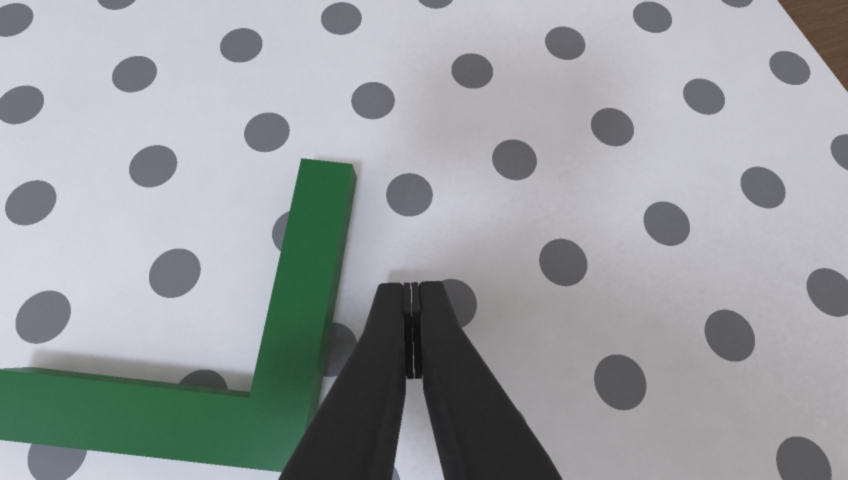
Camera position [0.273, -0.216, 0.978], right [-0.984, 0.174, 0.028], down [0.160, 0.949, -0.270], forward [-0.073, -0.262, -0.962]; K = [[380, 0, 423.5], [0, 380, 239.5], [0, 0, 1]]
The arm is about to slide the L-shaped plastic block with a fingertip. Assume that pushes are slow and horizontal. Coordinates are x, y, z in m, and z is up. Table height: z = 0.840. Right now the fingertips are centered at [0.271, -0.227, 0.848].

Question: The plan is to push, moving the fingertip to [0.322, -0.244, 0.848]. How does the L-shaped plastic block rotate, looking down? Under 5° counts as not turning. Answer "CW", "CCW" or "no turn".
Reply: CCW

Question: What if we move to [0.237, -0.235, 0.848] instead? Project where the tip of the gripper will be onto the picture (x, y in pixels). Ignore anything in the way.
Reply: [503, 272]

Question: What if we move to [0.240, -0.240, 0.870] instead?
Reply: [508, 243]
